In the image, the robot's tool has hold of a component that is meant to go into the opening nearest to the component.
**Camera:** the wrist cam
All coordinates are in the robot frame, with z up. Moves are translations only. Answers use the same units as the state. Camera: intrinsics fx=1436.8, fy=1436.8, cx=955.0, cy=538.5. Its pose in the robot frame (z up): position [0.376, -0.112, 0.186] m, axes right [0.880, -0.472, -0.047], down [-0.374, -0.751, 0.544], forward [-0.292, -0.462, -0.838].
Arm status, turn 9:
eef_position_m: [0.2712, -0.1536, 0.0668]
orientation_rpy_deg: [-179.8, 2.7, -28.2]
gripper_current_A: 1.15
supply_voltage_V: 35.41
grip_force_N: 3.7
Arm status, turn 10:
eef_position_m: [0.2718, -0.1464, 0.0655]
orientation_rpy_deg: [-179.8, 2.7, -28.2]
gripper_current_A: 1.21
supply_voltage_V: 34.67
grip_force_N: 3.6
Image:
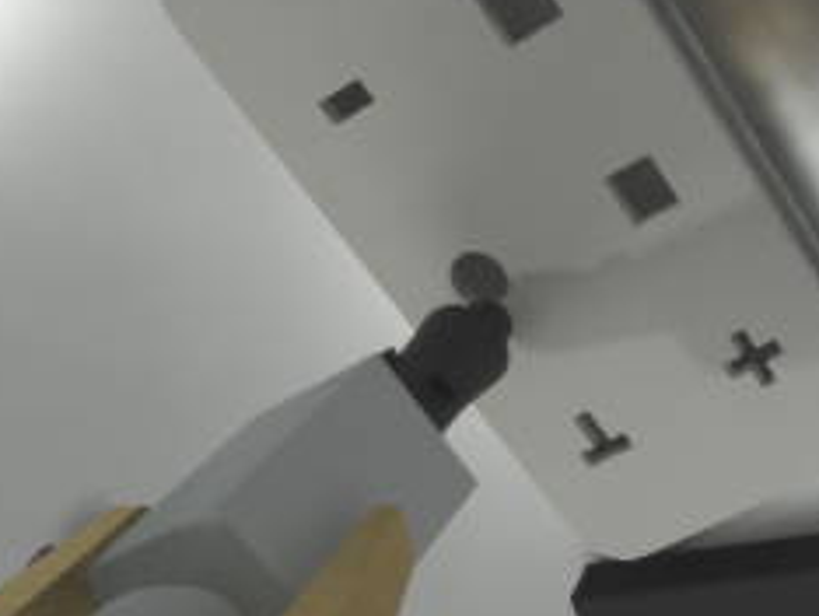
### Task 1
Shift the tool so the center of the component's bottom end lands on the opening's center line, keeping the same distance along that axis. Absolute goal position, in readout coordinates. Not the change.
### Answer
[0.2742, -0.1411, 0.0655]

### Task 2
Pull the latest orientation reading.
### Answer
[-179.8, 2.7, -28.2]

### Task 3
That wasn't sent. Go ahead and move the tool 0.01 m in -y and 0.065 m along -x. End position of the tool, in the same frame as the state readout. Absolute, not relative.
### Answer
[0.2068, -0.1564, 0.0655]

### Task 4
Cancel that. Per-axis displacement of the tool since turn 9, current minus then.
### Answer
[0.0006, 0.0072, -0.0013]
